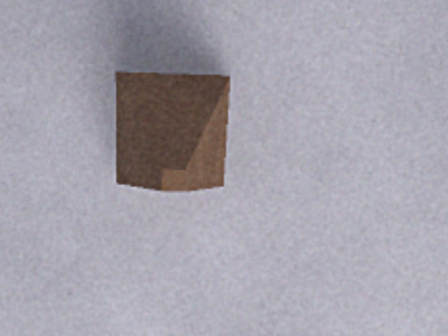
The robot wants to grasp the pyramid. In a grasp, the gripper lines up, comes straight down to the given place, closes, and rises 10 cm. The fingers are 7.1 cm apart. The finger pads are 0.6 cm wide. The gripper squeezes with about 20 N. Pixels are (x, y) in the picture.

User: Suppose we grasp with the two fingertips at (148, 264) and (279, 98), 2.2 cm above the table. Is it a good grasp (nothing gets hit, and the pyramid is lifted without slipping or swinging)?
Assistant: No
